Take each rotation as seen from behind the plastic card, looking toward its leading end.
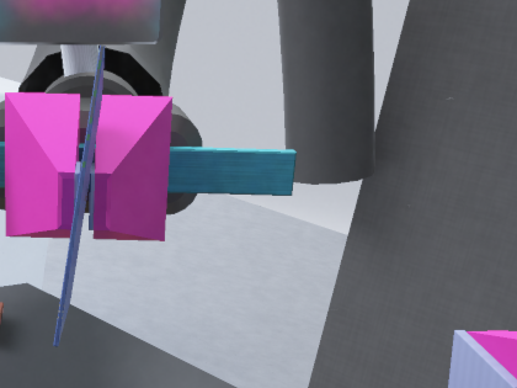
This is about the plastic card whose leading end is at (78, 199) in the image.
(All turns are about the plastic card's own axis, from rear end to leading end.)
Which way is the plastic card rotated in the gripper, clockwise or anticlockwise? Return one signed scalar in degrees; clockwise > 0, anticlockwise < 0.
-7
